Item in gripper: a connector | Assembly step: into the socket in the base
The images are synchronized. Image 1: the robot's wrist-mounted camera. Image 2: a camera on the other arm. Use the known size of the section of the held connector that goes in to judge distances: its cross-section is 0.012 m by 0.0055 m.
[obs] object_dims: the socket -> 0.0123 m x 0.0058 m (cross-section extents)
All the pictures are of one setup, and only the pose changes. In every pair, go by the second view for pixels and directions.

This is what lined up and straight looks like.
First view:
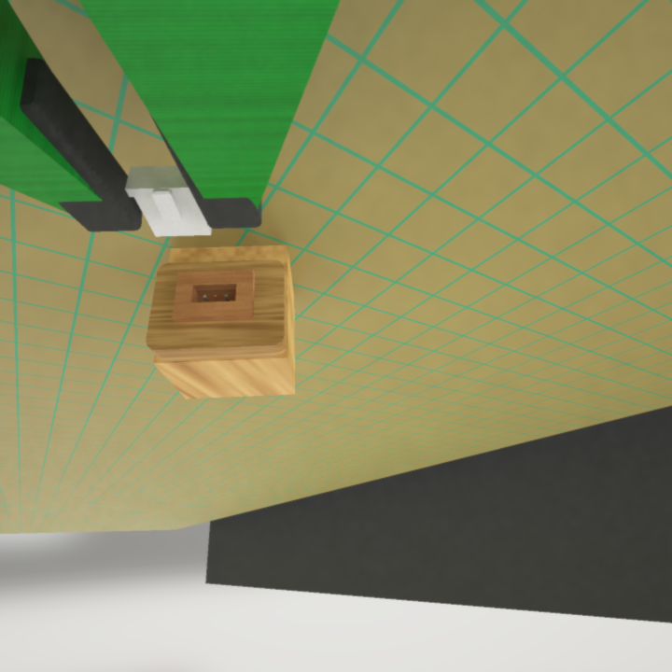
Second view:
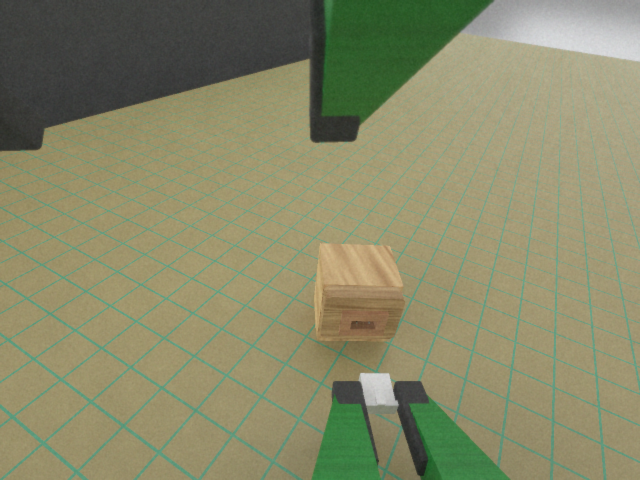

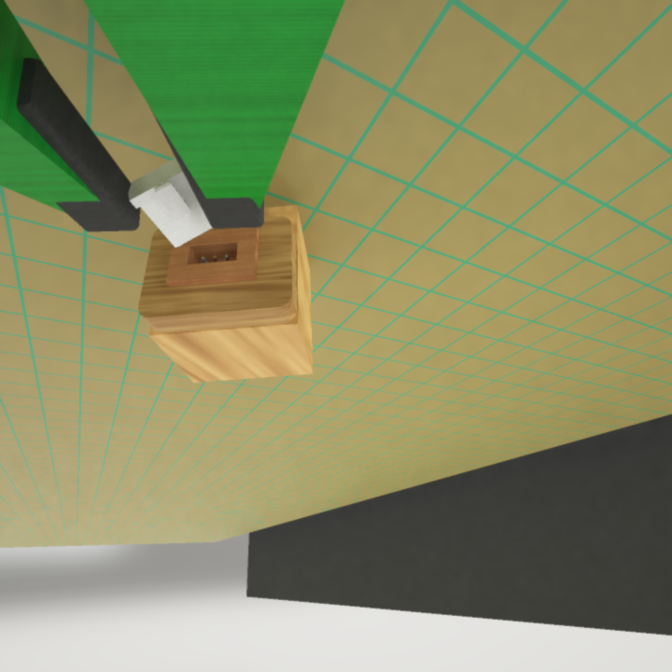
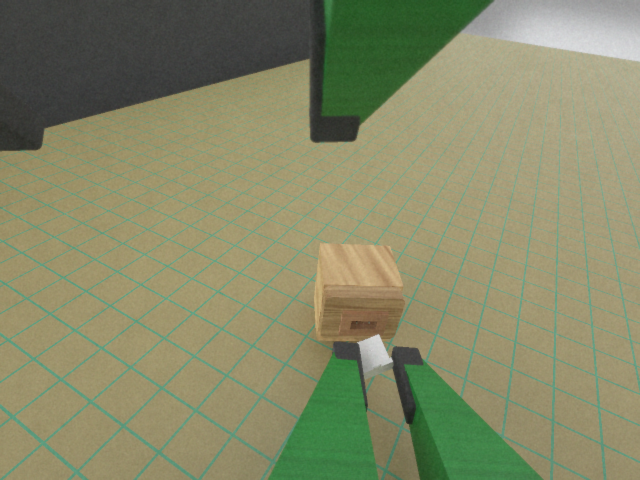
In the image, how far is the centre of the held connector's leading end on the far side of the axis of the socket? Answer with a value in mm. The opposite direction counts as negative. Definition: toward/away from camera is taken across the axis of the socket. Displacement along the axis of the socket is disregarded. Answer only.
-2.3

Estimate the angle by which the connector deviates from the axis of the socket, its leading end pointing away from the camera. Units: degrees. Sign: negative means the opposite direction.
-7.6

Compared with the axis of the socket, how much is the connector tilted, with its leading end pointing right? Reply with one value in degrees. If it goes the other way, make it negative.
-10.4
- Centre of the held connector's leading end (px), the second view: (367, 341)
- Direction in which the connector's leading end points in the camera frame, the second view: [-0.26, -0.65, 0.72]

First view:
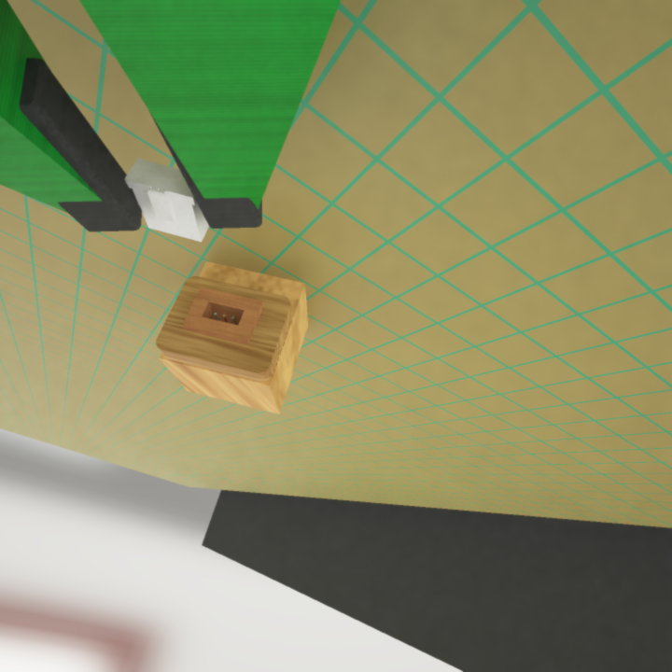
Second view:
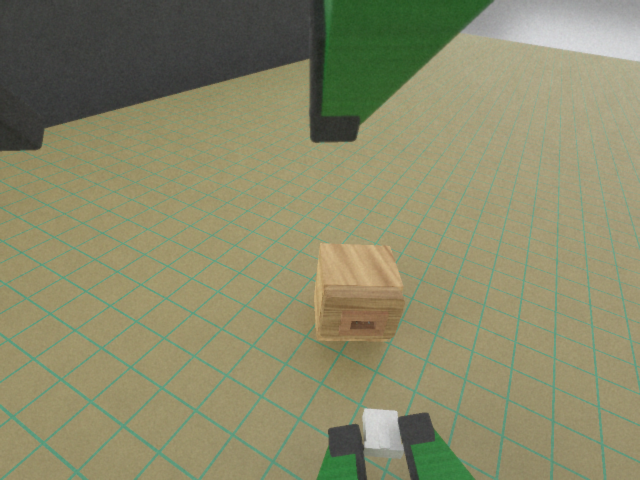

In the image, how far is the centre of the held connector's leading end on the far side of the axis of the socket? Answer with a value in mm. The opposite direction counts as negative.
-3.3

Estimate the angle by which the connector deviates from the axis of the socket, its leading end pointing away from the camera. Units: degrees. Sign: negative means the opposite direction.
+1.5

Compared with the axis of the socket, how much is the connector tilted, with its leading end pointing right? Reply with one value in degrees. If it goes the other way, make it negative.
+5.7
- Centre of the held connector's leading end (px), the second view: (379, 413)
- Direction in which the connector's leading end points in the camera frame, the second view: [0.05, -0.59, 0.80]

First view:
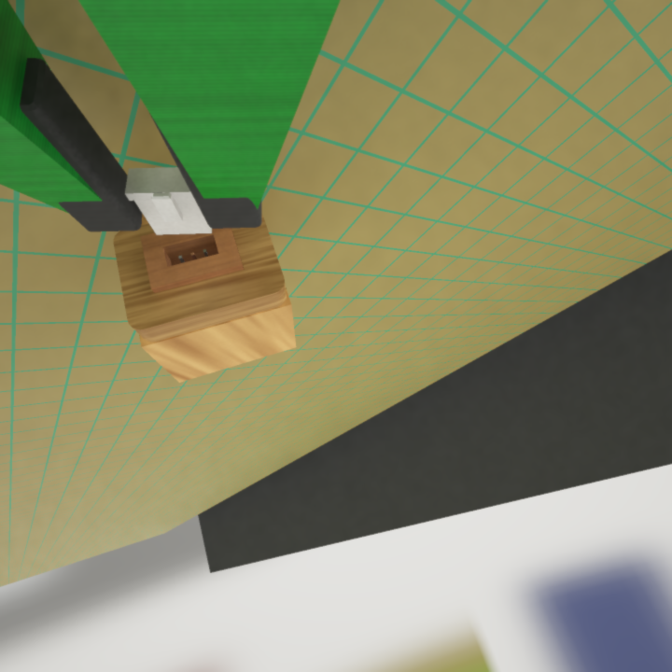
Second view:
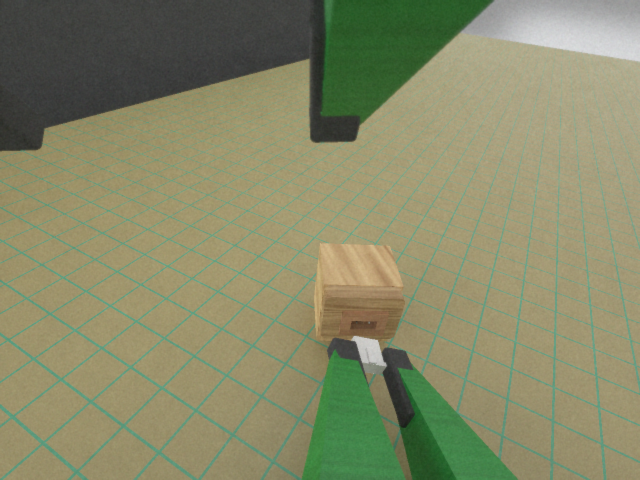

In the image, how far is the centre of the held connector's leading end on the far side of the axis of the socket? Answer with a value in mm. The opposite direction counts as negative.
+0.4

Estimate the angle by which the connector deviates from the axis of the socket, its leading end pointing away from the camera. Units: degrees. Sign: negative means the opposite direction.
+0.4

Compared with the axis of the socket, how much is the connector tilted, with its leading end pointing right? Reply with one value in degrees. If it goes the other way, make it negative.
-2.2
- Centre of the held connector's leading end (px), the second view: (363, 341)
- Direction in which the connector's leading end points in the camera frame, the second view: [-0.09, -0.59, 0.81]

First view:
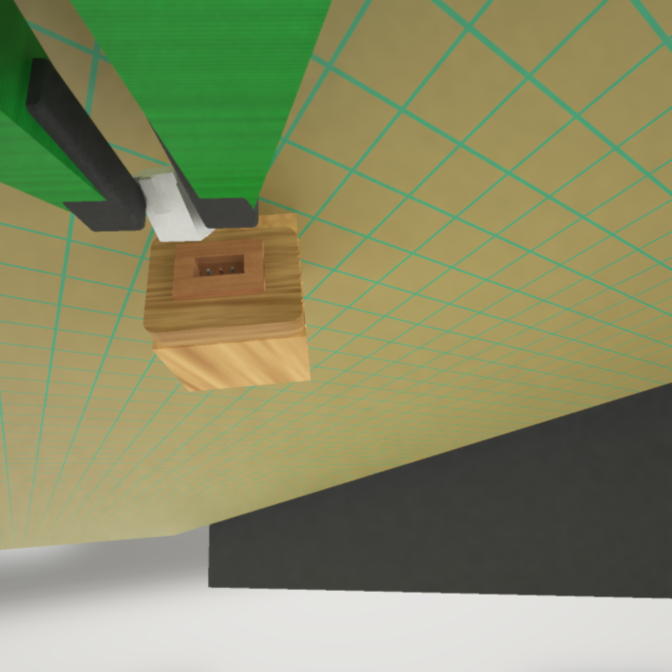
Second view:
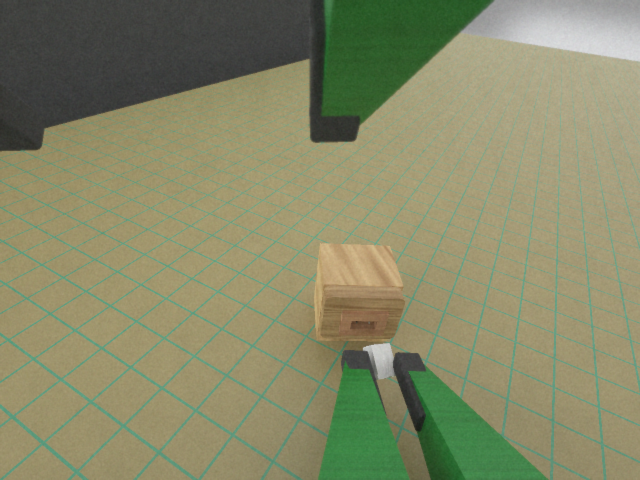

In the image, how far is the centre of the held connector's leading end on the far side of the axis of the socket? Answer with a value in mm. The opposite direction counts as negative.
+1.3

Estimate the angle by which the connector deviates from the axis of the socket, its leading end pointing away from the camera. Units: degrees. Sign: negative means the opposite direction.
-30.7

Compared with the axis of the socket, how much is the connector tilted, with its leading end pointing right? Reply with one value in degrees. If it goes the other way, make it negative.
-2.3
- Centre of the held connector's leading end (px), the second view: (376, 345)
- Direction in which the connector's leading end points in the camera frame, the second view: [-0.19, -0.90, 0.39]

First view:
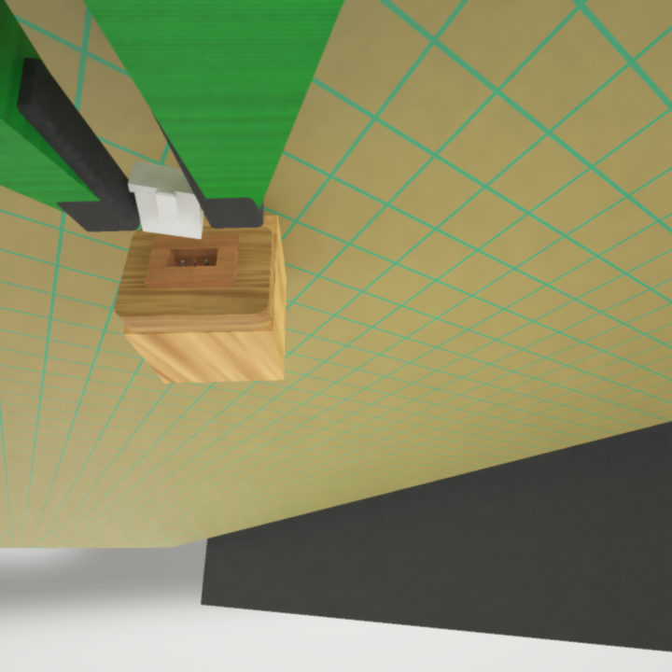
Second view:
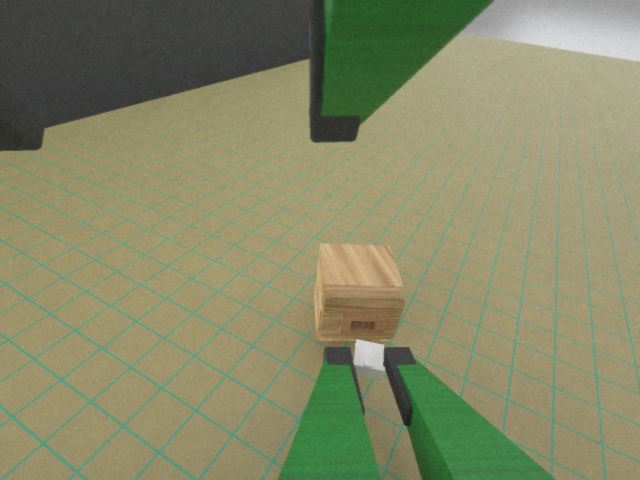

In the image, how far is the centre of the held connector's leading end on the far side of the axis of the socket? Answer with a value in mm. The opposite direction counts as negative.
-2.4

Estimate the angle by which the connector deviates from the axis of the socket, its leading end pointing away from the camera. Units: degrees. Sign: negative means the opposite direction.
+7.3

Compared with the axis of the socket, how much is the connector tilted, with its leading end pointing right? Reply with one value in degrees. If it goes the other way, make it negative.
+12.0
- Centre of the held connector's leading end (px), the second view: (369, 345)
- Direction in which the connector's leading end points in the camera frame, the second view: [0.17, -0.52, 0.84]
